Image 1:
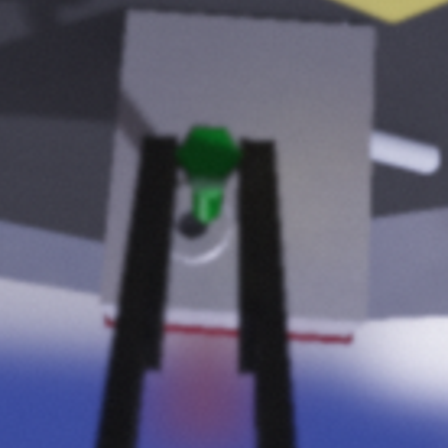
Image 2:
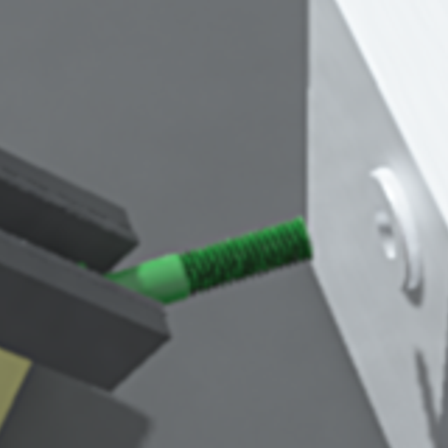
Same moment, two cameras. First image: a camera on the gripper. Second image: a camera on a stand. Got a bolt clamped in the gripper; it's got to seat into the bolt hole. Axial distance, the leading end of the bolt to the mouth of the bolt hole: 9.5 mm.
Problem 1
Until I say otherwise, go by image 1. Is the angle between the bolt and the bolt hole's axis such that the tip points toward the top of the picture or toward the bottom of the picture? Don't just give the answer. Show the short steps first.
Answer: Tip at (207, 208)
30 mm back along its center line: (208, 158)
If it were straight, that would be at (209, 167)
The difference has a component of 9.3 px toward the top of the picture
At about 5.94 px/mm, that's 9.3 / 5.94 = 1.6 mm
Its rear end leans asin(1.6 / 30) = 3° that way, so its tip points toward the bottom of the picture
Answer: Down
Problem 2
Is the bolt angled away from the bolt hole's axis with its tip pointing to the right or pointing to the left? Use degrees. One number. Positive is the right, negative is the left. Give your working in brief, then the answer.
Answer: Tip at (207, 208)
30 mm back along its center line: (208, 158)
If it were straight, that would be at (209, 167)
The difference has a component of 1.5 px to the left
At about 6.16 px/mm, that's 1.5 / 6.16 = 0.2 mm
Its rear end leans asin(0.2 / 30) = 0° that way
Answer: 0
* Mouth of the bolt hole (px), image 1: (192, 222)
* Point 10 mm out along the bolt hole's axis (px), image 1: (192, 212)
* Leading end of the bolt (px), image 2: (306, 238)
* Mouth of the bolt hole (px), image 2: (385, 231)
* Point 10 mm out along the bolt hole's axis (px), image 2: (310, 250)
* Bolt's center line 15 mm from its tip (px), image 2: (193, 273)
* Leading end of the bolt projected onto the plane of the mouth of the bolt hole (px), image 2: (377, 220)
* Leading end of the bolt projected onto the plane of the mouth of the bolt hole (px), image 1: (207, 218)
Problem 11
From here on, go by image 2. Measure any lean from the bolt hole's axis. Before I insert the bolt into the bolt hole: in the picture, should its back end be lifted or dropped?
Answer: Lifted
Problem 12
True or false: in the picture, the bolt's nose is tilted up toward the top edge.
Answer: True
